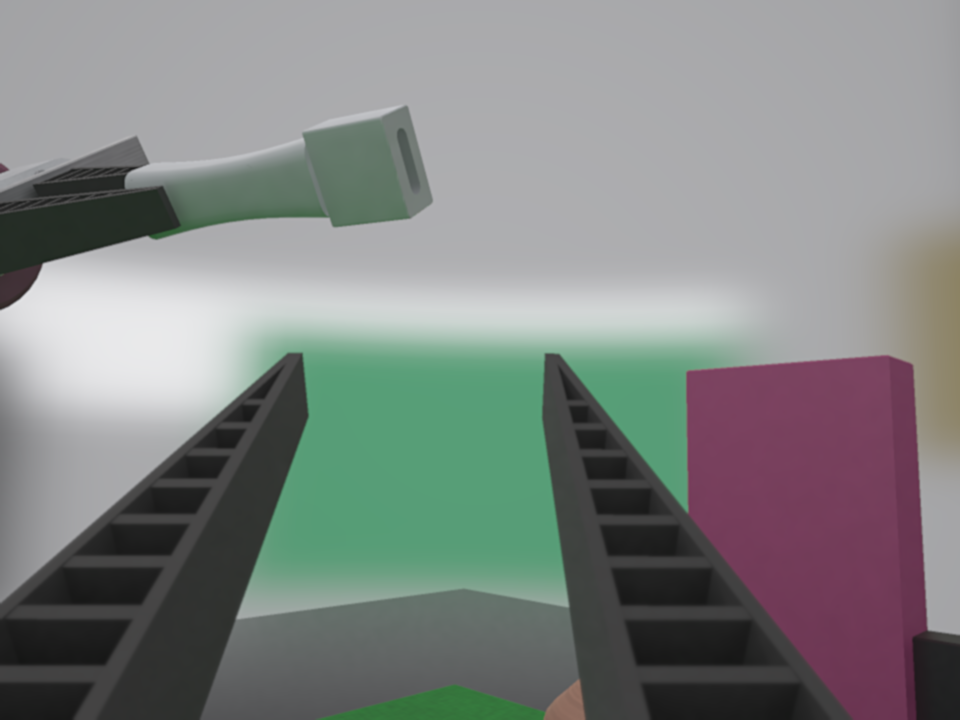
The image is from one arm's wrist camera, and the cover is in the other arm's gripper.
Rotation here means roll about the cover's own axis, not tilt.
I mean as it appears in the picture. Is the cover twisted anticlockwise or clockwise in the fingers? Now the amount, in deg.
Clockwise, 3°
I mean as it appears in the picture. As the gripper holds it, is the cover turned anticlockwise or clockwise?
Clockwise
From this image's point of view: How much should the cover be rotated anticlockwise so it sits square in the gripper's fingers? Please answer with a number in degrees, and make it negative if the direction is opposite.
+3
